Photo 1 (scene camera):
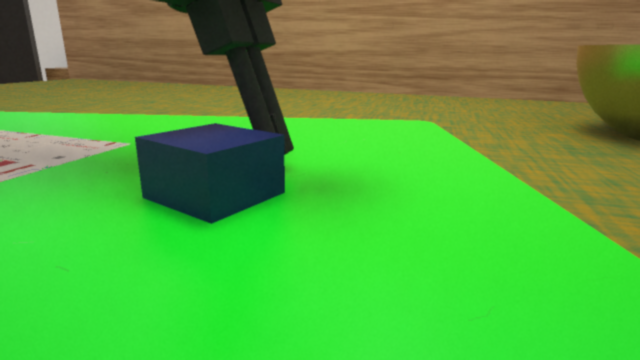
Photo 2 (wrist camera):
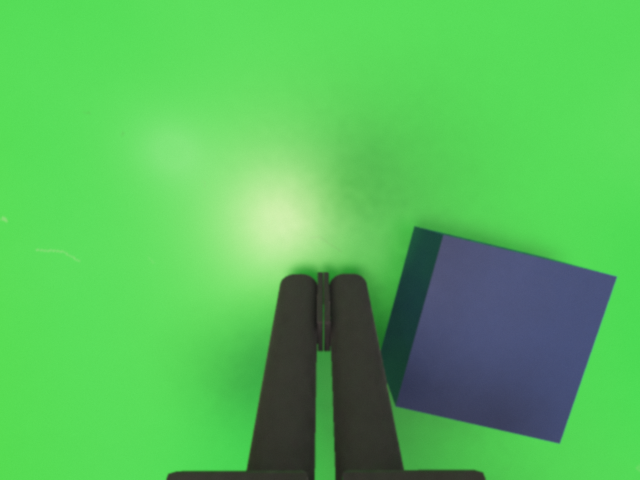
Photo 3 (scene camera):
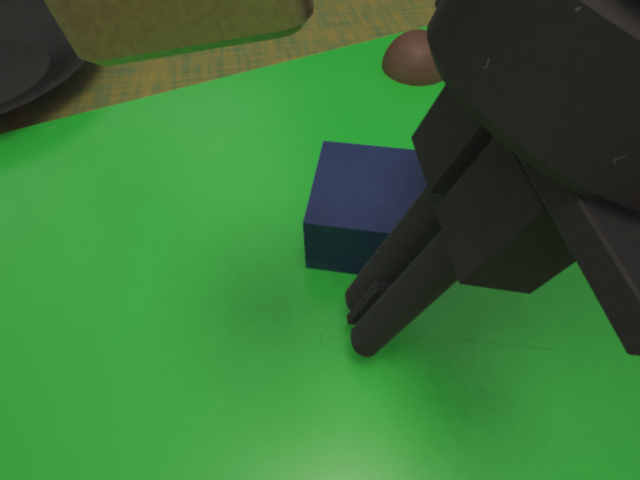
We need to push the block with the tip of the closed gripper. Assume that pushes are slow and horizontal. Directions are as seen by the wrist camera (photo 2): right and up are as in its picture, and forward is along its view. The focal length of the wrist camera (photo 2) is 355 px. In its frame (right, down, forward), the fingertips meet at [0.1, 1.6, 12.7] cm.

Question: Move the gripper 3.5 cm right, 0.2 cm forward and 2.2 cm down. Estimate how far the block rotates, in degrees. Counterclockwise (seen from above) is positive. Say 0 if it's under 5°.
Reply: 31
